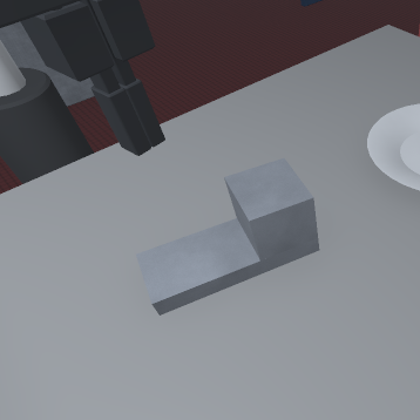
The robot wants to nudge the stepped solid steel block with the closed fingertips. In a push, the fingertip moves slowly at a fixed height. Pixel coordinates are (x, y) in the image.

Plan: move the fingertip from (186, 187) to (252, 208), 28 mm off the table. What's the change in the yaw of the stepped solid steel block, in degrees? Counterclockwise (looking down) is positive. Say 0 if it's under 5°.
-13
